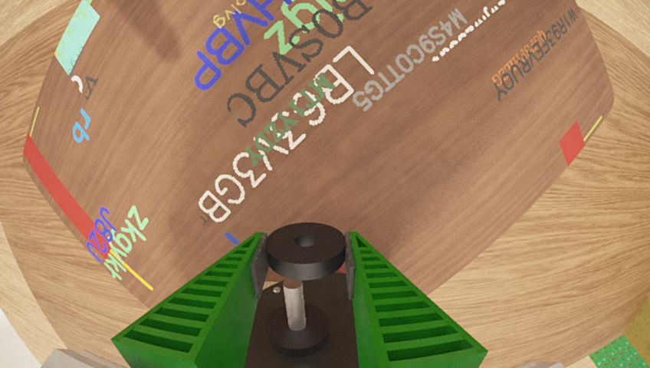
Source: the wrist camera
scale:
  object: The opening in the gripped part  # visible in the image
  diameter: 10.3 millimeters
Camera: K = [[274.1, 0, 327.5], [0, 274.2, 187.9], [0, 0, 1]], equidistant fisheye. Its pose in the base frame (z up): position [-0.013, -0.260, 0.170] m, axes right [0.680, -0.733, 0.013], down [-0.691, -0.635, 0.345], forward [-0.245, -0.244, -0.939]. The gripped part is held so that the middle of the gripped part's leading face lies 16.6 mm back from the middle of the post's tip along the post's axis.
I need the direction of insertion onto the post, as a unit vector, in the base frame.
[-0.73, -0.69, 0.00]
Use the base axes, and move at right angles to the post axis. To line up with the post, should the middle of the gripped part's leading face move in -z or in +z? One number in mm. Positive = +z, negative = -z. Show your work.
Move right ≈ -7.5 mm, along [0.68, -0.72, -0.12]
Move away from the camera ≈ 1.3 mm, along [-0.09, 0.09, -0.99]
z: -7.5 × -0.12 + 1.3 × -0.99 = -0.4 mm
Answer: -0.4
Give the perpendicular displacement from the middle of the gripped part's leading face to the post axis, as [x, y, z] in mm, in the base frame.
[-5.2, 5.5, -0.3]
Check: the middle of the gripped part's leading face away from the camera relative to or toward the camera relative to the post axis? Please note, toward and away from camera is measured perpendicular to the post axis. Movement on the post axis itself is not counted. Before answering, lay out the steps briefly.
Leading end at (306, 256), post at (292, 282)
Gap along the axis ≈ 16.6 mm
Pushed straight on, it lands at (307, 283)
Its miss has a component of 1.6 px toward the camera
Scale that way ≈ 1.27 px/mm
Offset = 1.6 / 1.27 = 1.3 mm
Answer: toward
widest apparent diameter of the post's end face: 19 px
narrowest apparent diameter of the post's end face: 12 px
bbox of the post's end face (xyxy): [283, 277, 302, 289]
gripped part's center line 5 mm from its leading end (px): (305, 247)
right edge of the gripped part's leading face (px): (344, 253)
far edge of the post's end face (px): (292, 277)
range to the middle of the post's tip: 13.9 cm
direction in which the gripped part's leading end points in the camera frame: [0.01, 0.94, 0.34]
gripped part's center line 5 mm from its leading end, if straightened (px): (305, 247)
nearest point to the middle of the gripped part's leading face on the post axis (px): (289, 255)
